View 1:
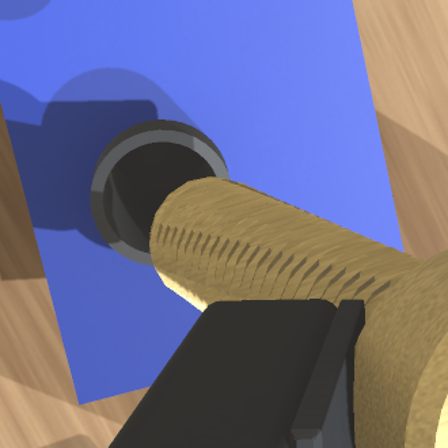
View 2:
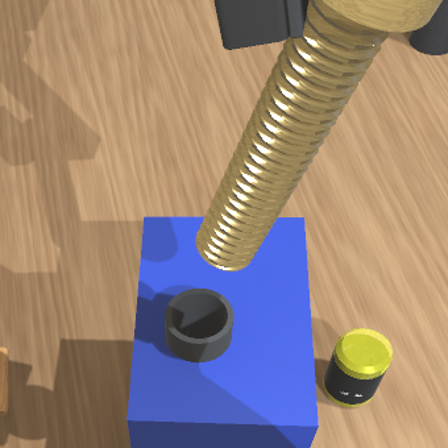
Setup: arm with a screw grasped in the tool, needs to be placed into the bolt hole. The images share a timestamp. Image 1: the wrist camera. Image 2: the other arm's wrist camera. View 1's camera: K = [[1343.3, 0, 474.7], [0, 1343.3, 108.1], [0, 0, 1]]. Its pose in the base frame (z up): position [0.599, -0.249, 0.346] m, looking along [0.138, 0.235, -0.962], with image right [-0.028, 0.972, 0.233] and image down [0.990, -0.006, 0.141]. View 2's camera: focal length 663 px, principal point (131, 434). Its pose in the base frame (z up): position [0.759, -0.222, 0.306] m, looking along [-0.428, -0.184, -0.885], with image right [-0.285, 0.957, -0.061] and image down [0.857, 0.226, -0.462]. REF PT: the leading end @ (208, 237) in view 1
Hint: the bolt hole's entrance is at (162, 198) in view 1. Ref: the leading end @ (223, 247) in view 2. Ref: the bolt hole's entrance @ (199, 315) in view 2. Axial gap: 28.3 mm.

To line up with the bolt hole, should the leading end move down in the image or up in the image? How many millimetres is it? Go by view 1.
down, 0.7 mm

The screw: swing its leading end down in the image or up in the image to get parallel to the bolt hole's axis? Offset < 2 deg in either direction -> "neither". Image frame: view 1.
neither

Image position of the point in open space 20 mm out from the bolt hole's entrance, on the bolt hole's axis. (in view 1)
(163, 229)

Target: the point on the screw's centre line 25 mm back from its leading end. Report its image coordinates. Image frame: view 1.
(284, 279)

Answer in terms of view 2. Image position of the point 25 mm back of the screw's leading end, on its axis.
(263, 173)

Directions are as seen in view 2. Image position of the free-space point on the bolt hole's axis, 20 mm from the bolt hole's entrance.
(201, 268)

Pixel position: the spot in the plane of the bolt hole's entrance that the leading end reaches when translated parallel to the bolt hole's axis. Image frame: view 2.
(217, 316)

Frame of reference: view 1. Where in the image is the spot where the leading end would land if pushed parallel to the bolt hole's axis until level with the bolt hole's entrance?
(200, 191)

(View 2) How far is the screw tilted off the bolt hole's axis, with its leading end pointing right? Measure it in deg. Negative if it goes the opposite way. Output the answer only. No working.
-17

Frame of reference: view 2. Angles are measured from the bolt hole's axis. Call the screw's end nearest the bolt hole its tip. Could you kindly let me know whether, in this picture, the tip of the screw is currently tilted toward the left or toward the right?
The tip is tilted toward the left.
